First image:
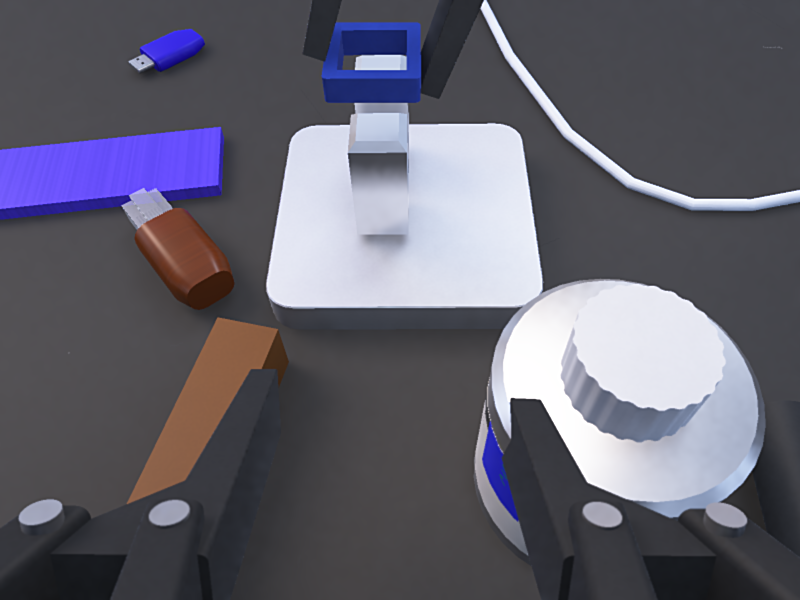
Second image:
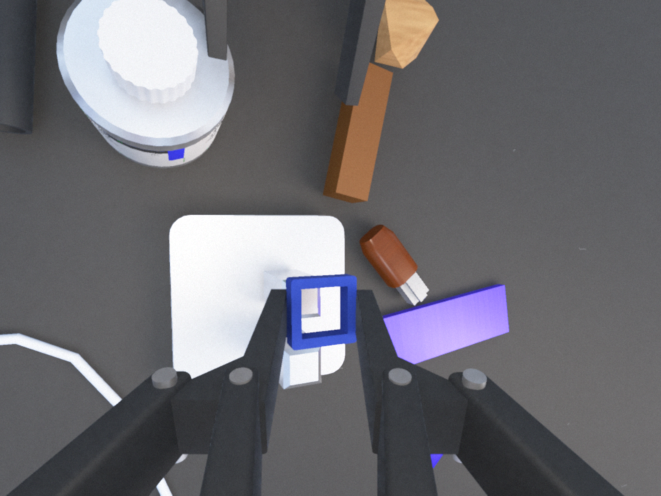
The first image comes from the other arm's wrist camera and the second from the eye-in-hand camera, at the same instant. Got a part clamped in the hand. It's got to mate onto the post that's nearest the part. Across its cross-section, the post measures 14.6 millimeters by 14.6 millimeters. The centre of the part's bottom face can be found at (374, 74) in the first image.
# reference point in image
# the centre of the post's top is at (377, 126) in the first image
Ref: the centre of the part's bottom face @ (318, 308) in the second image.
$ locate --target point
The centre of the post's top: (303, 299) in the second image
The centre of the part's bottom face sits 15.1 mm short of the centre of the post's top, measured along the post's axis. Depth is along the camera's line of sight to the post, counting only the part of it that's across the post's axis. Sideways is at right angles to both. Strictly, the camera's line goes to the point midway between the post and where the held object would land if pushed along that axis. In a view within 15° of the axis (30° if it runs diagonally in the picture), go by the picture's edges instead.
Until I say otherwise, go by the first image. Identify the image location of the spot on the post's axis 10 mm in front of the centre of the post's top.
(375, 93)

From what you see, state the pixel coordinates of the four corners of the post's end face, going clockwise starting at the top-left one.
(357, 113), (399, 112), (398, 140), (355, 141)

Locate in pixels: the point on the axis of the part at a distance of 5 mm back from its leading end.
(373, 55)

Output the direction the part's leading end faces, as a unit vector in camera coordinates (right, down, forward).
[0.01, 0.58, 0.82]

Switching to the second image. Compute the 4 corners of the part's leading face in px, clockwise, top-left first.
(285, 277), (348, 273), (348, 336), (286, 344)

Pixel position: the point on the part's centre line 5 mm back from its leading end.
(323, 311)

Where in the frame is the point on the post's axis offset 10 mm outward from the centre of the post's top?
(312, 305)

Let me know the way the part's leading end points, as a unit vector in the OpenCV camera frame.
[-0.37, -0.05, 0.93]

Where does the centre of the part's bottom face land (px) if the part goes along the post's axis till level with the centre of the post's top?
(303, 299)

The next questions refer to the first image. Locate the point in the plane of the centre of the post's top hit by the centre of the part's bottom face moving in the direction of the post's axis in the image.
(377, 126)

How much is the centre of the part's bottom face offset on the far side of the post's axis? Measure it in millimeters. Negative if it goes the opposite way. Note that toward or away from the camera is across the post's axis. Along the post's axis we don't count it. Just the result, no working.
0.0
